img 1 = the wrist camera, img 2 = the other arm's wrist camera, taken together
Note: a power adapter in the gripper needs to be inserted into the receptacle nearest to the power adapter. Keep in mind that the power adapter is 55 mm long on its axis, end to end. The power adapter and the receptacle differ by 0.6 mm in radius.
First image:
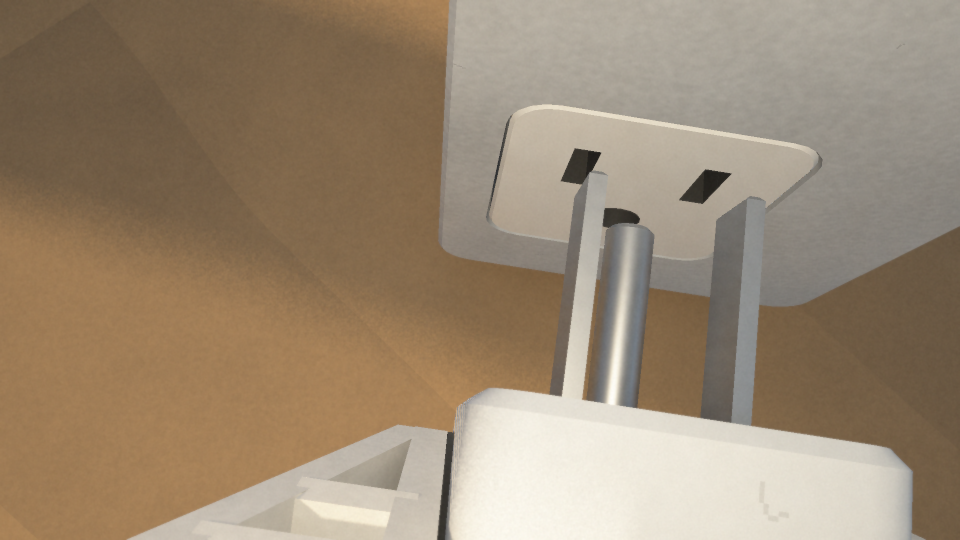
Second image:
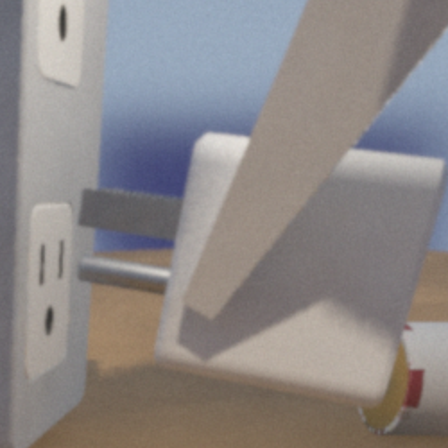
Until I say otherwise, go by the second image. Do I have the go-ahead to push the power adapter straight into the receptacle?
Not yet. Tilt the power adapter's tail end 6 degrees toward the top of the picture, pivoting on its leading end. Shift the power adapter 10.2 mm toward the bottom of the picture and 1.6 mm to the far side. Then push it straight in.
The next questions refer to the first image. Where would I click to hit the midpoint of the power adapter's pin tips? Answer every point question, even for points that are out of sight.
(647, 212)
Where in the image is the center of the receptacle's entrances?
(628, 198)
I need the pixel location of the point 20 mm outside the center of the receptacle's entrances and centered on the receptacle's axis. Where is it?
(613, 382)
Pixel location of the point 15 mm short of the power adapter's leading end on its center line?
(630, 377)
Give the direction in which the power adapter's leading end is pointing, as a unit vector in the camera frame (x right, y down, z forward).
[0.15, -0.97, 0.21]
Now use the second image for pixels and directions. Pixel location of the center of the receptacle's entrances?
(50, 289)
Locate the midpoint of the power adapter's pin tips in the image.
(84, 234)
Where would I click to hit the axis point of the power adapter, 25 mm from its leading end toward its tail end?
(222, 256)
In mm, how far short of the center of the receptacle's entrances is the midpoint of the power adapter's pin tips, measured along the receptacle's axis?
6.1 mm
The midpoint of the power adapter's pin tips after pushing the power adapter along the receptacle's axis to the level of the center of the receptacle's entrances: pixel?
(52, 233)
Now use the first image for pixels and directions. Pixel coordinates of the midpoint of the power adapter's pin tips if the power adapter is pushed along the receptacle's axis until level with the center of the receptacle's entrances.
(651, 152)
